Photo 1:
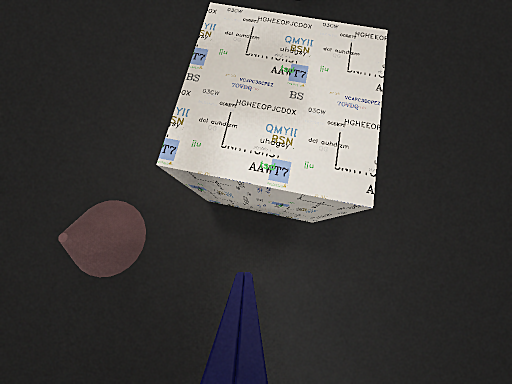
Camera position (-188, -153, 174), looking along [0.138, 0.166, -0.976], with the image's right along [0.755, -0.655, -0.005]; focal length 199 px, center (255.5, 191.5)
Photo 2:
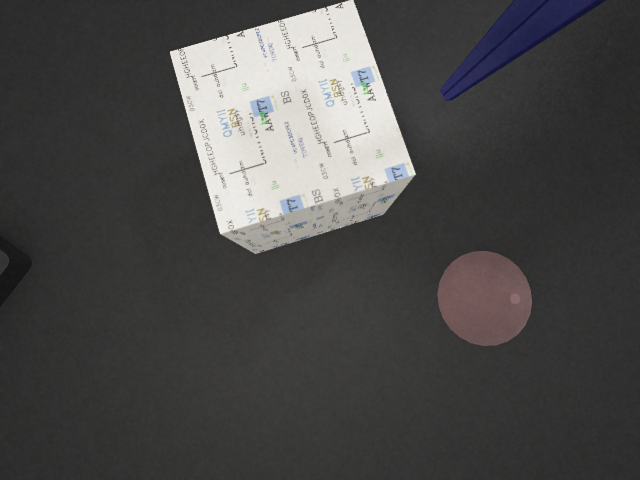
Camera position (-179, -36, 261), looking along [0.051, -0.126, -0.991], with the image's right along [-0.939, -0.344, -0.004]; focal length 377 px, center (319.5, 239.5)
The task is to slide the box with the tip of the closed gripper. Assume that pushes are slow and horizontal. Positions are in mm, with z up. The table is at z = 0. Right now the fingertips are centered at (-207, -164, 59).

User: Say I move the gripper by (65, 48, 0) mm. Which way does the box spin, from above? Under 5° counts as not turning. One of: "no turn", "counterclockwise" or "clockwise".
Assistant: no turn

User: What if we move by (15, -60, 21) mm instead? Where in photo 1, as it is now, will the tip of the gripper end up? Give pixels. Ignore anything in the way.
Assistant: (366, 381)

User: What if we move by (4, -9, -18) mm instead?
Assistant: (260, 277)

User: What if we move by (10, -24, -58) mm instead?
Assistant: (277, 276)

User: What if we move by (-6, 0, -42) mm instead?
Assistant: (241, 270)

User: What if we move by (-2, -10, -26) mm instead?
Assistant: (253, 282)

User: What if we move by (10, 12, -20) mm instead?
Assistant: (246, 243)
